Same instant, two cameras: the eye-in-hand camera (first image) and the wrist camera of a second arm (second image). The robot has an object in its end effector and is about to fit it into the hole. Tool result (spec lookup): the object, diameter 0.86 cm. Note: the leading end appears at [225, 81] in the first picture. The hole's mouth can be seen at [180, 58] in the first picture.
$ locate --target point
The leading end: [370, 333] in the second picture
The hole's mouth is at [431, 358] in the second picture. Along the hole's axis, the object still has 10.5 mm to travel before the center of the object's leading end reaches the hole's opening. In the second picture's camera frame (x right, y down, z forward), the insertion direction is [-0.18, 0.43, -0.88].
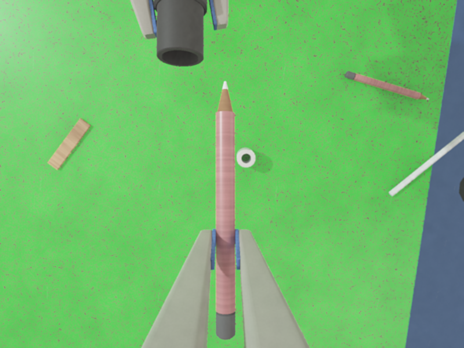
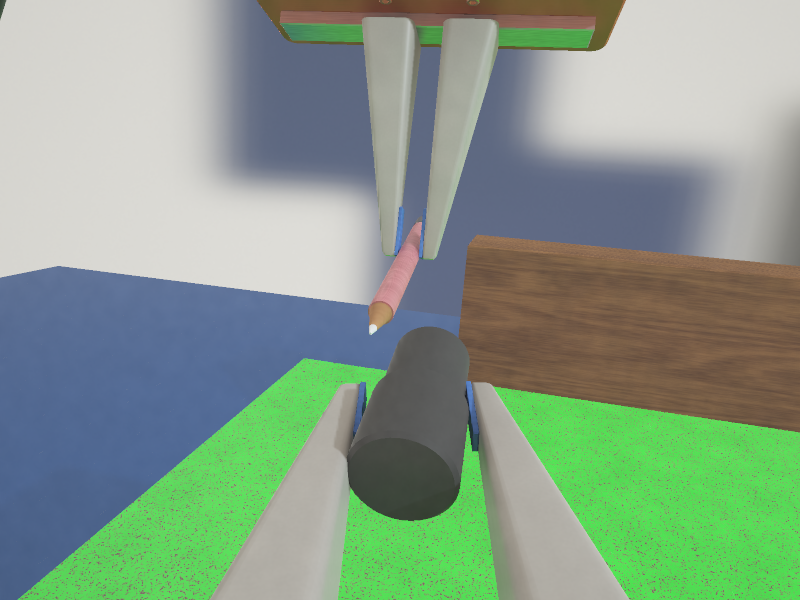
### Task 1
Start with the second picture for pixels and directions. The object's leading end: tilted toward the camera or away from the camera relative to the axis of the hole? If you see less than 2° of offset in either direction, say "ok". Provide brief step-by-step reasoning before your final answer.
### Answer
Leading end at [370, 333]
50 mm back along its center line: [400, 271]
If it were straight, that would be at [401, 269]
The difference has a component of 2.1 px away from the camera
At about 2.37 px/mm, that's 2.1 / 2.37 = 0.9 mm
Its rear end leans asin(0.9 / 50) = 1° that way, so its leading end points toward the camera
Final answer: ok
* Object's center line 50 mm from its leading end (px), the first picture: [225, 193]
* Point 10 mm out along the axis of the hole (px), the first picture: [180, 80]
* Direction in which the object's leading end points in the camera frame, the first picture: [0.00, -1.00, 0.03]
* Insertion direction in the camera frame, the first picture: [0.00, -1.00, 0.05]
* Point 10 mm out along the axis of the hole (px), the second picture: [436, 340]
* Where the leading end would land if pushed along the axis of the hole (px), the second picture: [361, 351]
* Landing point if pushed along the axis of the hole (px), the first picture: [225, 58]
